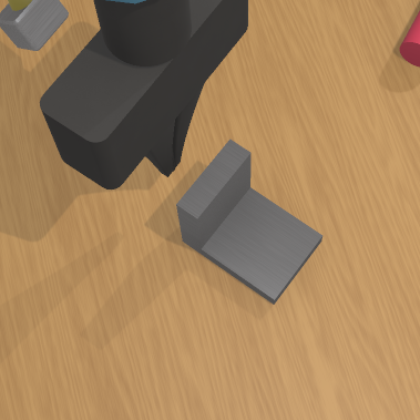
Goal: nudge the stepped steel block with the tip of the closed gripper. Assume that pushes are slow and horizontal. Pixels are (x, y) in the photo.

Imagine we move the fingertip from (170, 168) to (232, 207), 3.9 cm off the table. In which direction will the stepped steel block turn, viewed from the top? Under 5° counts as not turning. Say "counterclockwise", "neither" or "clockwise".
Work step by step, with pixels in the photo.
In the photo, it goes mostly right.
The center of mass is at (233, 216). Projected to the push's height, it's at (233, 206).
The push's line passes through the center of mass.
Pushing right, through the center of mass, slides it with almost no turn.
Answer: neither
